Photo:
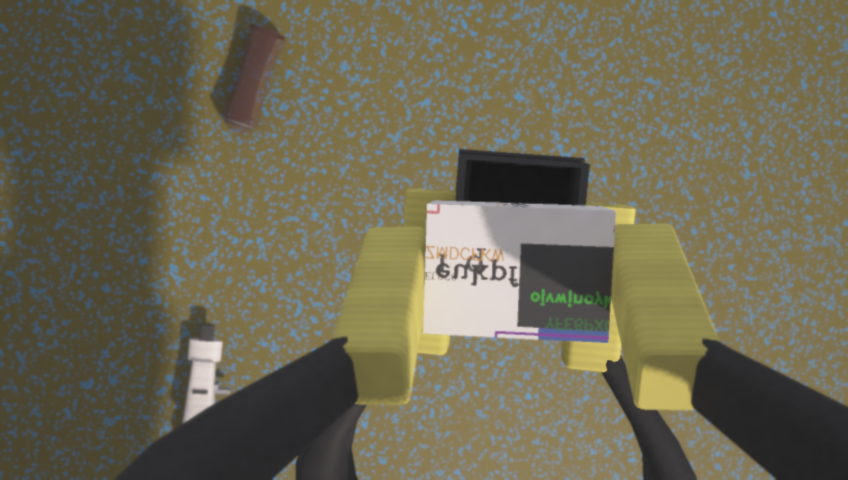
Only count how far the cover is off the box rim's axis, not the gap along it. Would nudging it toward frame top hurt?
No

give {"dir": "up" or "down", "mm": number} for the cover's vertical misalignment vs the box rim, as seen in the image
{"dir": "down", "mm": 11.0}

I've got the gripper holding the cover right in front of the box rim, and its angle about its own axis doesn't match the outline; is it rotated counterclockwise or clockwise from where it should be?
It's rotated 3° counterclockwise from where it should be.

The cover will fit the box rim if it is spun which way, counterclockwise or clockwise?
clockwise

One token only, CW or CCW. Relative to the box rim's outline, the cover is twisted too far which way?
CCW

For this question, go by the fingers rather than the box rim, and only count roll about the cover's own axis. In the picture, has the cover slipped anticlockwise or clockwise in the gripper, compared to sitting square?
clockwise

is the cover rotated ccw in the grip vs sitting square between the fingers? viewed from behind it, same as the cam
no

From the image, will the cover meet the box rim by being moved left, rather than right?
No

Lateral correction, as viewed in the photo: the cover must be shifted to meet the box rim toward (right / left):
Right
